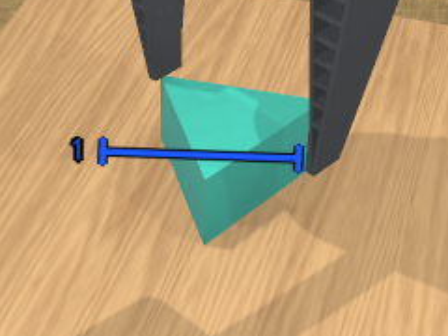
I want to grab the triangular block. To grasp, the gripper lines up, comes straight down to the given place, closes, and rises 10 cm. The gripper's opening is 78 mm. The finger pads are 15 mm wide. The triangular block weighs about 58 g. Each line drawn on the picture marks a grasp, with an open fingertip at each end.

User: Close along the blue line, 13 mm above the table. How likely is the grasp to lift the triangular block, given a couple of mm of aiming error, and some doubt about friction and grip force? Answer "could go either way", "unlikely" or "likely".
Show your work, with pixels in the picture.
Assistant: Open fingertips: (102, 151) and (298, 158)
Way in: a finger hits the triangular block at (305, 113).
Answer: unlikely
